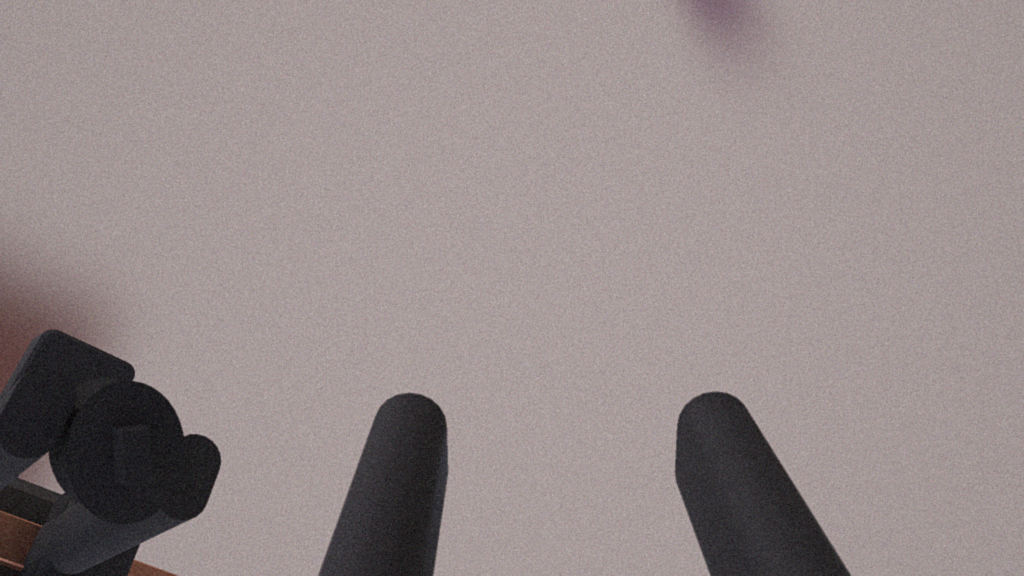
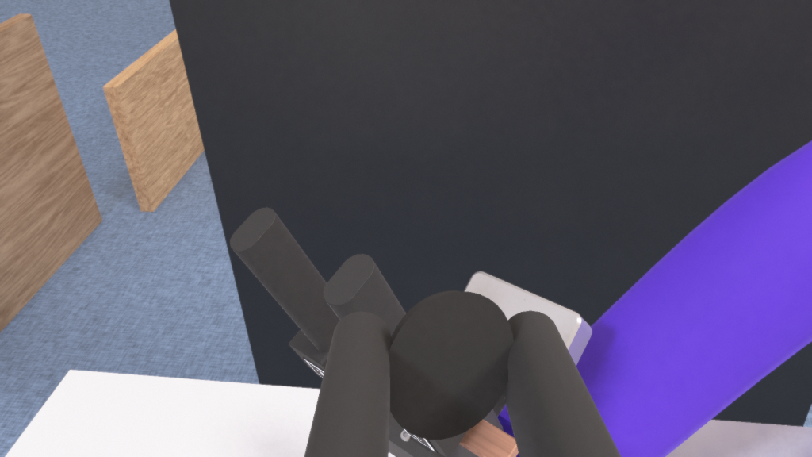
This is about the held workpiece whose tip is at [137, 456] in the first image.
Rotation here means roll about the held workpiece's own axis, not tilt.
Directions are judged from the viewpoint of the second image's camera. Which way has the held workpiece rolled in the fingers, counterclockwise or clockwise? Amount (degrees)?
clockwise, 32°
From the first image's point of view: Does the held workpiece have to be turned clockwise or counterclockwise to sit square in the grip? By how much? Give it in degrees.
clockwise, 32°
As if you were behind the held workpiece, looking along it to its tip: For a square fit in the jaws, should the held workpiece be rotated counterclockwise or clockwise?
counterclockwise
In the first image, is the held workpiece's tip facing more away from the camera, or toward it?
toward
